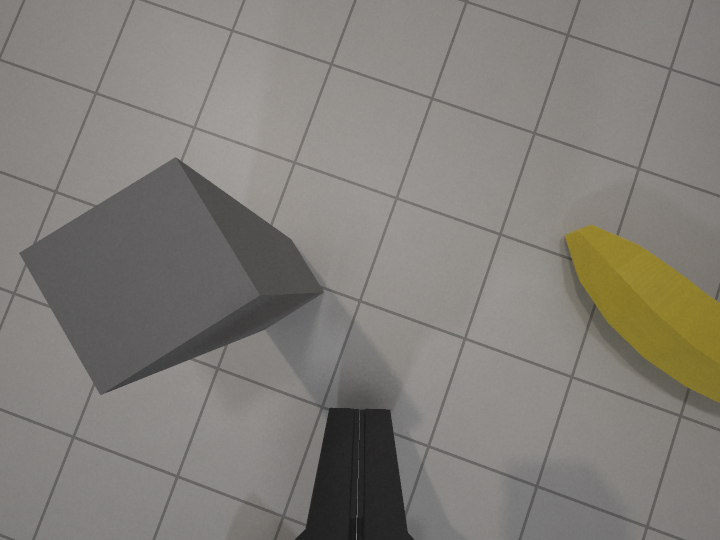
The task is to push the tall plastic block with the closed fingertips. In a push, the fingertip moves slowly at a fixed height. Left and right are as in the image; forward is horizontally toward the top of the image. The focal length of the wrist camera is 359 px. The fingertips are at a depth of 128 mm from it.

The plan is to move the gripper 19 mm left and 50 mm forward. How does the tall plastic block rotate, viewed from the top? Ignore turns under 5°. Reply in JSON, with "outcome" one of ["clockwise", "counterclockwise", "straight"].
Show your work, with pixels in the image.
The push goes from [359, 426] to [307, 285].
In the image, it goes mostly up.
The center of mass is at [239, 281]. Projected to the push's height, it's at [271, 283].
The push's line passes right of the center of mass.
Pushing up, right of the center of mass, turns it counterclockwise.
Answer: {"outcome": "counterclockwise"}
